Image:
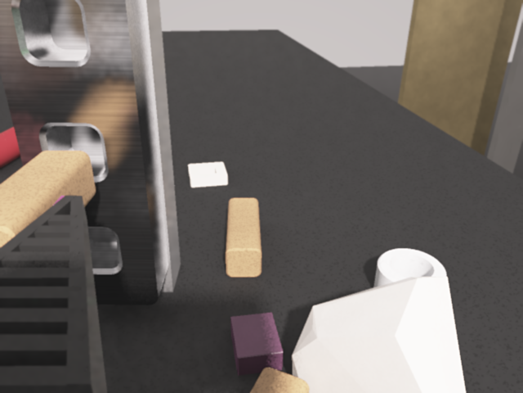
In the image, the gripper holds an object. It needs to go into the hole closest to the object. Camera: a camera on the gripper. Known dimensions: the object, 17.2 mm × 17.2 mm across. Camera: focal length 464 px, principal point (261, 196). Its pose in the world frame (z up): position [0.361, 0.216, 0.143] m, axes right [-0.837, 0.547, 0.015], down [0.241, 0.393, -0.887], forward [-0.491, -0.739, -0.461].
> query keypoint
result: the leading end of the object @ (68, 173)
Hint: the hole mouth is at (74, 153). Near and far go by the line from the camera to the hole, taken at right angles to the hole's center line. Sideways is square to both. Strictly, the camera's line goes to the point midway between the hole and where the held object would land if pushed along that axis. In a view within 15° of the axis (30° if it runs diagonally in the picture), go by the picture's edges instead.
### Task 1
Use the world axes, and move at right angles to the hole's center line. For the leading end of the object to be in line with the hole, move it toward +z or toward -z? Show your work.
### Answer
Move to the right ≈ -3.1 mm, along [-0.59, 0.39, -0.71]
Move away from the viewer ≈ -2.8 mm, along [0.59, -0.39, -0.71]
z: -3.1 × -0.71 + -2.8 × -0.71 = 4.2 mm
So: +z

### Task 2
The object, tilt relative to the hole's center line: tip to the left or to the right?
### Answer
Right

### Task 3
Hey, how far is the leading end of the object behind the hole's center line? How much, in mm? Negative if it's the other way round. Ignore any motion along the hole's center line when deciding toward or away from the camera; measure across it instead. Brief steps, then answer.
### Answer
Tip at (68, 173), hole at (74, 153)
Gap along the axis ≈ 8.0 mm
Pushed straight in, it lands at (76, 164)
Its miss has a component of 6.8 px away from the viewer
Scale that way ≈ 2.46 px/mm
Offset = 6.8 / 2.46 = 2.8 mm
So: 2.8

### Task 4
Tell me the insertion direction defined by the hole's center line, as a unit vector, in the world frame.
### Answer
[-0.55, -0.84, 0.00]

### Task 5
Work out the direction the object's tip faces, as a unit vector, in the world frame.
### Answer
[-0.55, -0.84, -0.04]

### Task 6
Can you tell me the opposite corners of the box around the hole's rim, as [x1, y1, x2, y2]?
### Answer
[41, 127, 105, 178]

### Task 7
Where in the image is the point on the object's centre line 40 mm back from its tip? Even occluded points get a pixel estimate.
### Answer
(11, 231)

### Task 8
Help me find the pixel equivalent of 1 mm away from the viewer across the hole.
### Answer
2.5

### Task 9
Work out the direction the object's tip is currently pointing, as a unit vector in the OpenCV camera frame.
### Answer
[0.00, -0.42, 0.91]

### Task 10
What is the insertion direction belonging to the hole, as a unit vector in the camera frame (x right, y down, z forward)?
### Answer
[0.00, -0.46, 0.89]

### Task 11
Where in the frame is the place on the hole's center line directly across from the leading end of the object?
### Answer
(65, 162)

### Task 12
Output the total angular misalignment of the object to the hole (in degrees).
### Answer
2°
